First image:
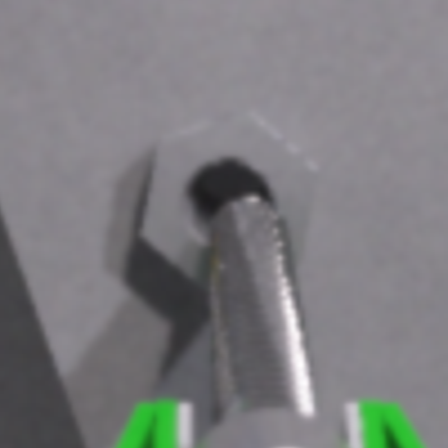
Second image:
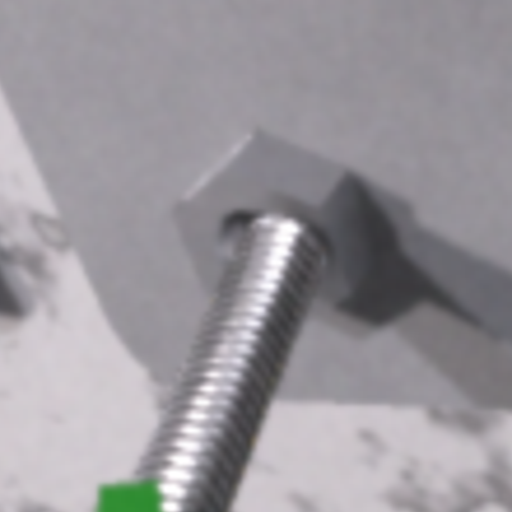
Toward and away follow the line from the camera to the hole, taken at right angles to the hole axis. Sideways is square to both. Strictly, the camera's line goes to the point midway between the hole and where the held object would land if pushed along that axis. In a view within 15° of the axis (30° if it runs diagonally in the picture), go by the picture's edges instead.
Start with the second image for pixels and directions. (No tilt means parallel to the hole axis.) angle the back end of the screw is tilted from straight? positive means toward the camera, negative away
+8°

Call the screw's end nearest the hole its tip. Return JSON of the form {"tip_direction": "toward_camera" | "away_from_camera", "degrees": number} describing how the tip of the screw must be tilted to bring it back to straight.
{"tip_direction": "toward_camera", "degrees": 8}

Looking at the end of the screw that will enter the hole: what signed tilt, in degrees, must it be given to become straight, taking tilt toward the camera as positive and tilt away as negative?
8°

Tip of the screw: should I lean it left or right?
Right.

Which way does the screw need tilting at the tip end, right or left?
Right

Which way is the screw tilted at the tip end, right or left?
Left

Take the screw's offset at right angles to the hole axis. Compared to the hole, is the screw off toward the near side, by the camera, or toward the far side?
Toward the near side, 3.0 mm.

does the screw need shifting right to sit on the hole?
no
